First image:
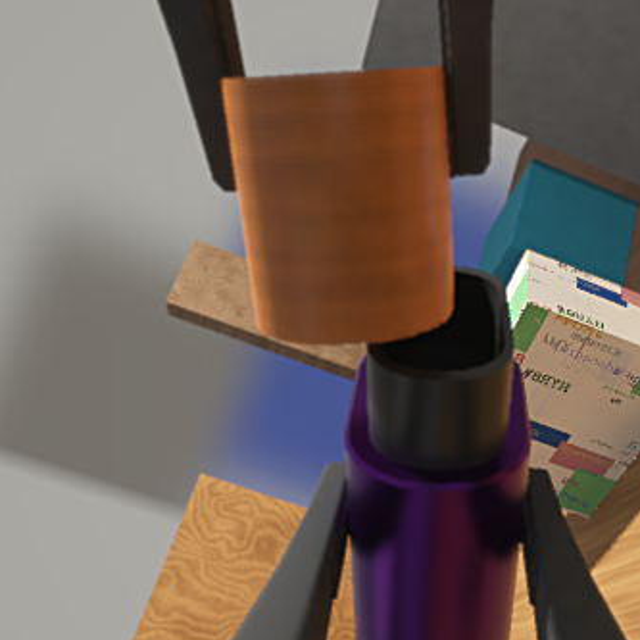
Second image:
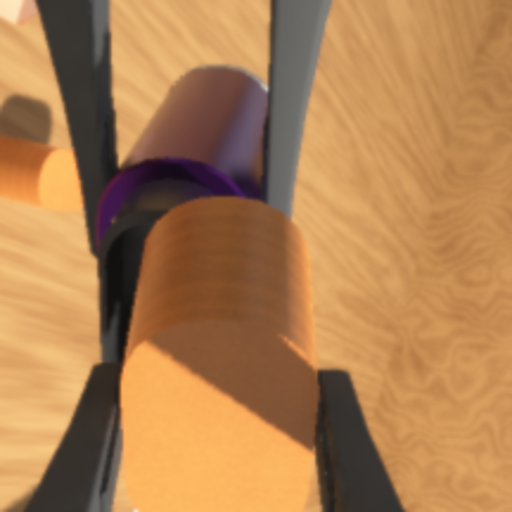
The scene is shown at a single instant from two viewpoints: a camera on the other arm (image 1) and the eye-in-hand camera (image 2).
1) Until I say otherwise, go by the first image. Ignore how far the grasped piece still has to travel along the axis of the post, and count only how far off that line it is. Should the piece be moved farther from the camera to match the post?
Yes
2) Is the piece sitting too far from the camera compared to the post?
No
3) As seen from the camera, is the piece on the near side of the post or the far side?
near
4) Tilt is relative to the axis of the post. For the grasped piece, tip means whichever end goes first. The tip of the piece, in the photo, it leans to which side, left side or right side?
right
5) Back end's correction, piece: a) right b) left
a
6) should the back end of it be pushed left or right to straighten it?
right
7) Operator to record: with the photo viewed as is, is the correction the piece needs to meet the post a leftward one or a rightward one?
Rightward
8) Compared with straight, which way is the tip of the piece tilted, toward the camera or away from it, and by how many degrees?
Toward the camera, 11°
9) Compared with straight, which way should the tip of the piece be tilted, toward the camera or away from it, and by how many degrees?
Away from the camera, 11°
